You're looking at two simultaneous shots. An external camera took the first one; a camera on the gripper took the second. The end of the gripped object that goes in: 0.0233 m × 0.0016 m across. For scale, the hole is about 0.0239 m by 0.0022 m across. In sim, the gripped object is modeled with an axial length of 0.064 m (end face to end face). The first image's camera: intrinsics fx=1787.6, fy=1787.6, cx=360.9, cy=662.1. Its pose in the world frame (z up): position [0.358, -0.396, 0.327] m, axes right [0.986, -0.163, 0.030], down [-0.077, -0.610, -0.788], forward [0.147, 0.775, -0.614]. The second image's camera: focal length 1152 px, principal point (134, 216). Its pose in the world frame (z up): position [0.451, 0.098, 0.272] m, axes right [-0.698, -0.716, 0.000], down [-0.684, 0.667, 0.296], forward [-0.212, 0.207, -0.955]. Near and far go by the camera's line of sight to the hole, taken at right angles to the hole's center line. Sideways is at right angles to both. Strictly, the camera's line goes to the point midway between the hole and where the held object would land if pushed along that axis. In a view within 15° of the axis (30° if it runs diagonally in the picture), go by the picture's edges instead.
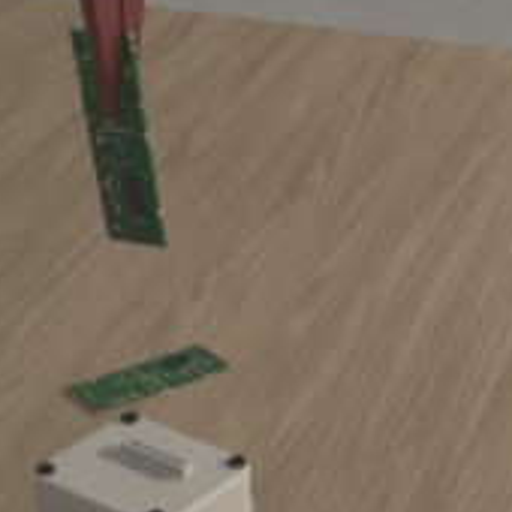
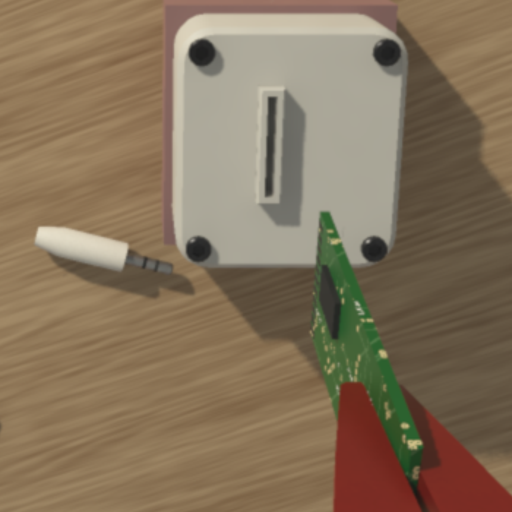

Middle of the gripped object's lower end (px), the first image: (137, 243)
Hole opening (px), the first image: (156, 452)
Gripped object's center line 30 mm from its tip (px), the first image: (120, 147)
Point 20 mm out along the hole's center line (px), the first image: (154, 399)
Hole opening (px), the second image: (270, 147)
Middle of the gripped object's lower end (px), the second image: (319, 272)
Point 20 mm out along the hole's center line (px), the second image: (281, 170)
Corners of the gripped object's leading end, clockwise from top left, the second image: (319, 210), (329, 210), (319, 331), (310, 331)
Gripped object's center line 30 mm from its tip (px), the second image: (352, 370)
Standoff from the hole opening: 73.6 mm
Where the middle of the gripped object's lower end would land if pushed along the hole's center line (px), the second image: (270, 163)
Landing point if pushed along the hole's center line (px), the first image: (148, 448)

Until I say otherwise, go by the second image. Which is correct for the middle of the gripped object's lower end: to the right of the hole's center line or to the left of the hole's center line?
Left

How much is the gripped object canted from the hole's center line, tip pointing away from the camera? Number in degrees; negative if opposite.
-8

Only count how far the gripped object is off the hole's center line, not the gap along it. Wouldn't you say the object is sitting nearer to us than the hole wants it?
No

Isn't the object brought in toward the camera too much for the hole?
No

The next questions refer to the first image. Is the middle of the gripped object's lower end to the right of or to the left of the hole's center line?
Left
